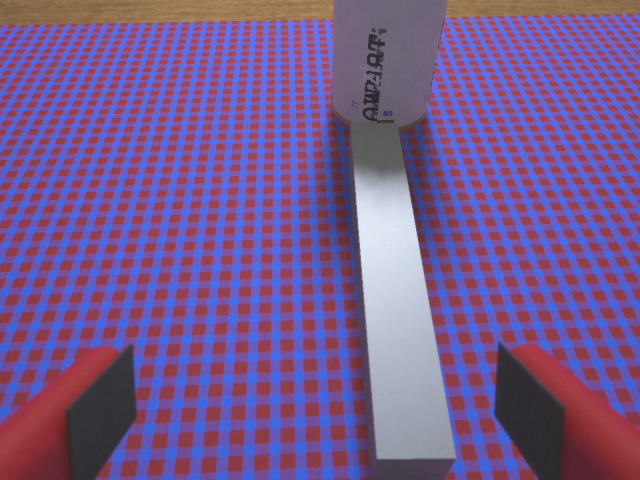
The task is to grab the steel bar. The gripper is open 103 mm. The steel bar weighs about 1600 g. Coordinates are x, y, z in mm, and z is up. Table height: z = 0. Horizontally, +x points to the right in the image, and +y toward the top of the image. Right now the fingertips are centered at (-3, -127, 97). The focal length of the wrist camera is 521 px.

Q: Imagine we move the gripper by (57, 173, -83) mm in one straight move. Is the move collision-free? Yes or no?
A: Yes

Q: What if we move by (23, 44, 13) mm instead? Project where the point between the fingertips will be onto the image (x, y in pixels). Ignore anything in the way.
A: (388, 234)

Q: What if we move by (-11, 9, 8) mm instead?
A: (278, 338)

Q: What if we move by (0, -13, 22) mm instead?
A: (315, 388)

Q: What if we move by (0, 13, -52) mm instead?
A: (316, 410)
